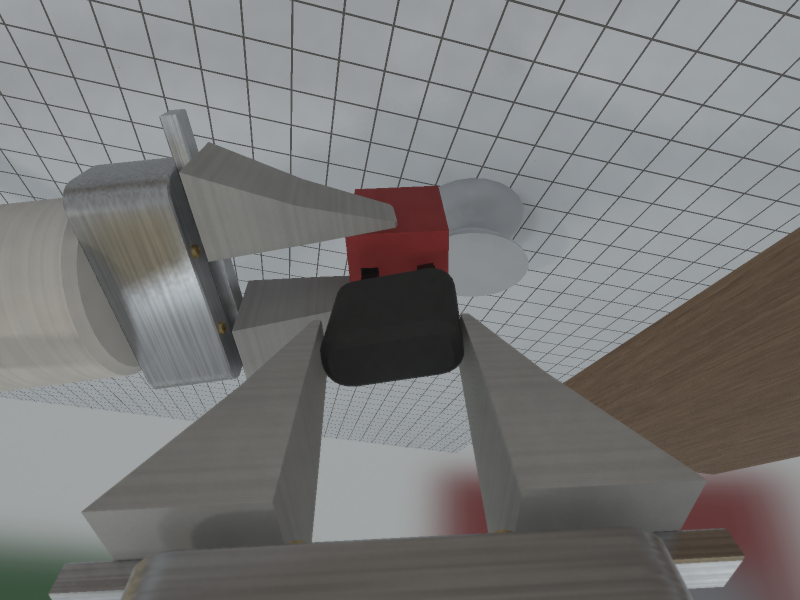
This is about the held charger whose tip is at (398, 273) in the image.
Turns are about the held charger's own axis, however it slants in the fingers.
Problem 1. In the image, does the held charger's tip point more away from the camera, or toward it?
Away
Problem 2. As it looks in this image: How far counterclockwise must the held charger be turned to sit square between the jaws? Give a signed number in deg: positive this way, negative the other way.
-11
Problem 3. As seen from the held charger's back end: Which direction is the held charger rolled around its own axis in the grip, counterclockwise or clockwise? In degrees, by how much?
Counterclockwise, 11°
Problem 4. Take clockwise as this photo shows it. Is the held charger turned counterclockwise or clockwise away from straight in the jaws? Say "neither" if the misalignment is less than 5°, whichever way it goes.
Counterclockwise
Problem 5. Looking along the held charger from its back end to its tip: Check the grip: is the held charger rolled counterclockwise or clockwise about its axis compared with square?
Counterclockwise
